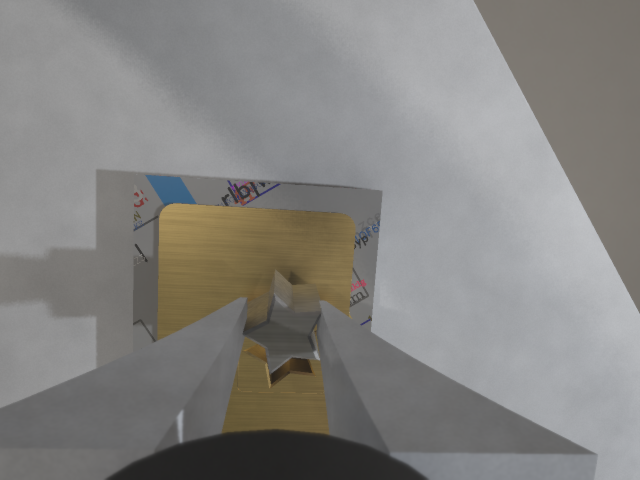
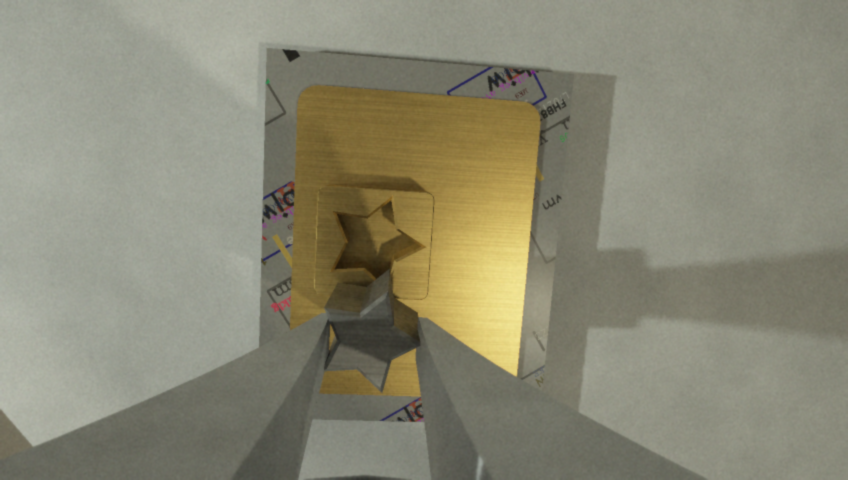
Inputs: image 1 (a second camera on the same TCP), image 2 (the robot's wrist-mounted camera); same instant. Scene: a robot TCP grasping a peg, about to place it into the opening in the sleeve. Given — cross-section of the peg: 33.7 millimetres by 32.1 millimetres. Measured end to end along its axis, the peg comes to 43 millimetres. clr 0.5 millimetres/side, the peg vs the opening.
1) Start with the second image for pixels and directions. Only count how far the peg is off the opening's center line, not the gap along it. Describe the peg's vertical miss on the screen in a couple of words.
Too far down
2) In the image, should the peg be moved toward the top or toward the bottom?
Top
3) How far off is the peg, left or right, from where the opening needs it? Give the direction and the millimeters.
0.7 mm left
